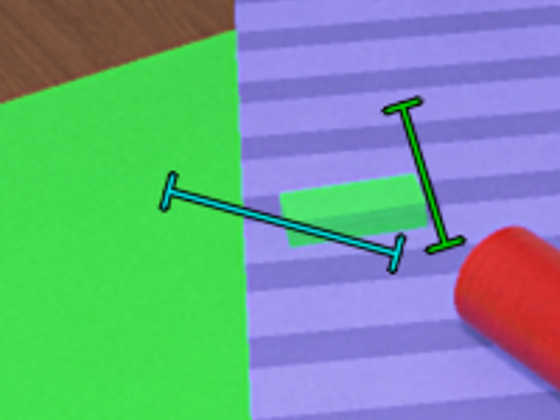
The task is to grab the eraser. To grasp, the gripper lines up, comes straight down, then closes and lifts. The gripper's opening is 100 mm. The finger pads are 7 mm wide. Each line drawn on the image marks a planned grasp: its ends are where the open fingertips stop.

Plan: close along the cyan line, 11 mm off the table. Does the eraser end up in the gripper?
No.
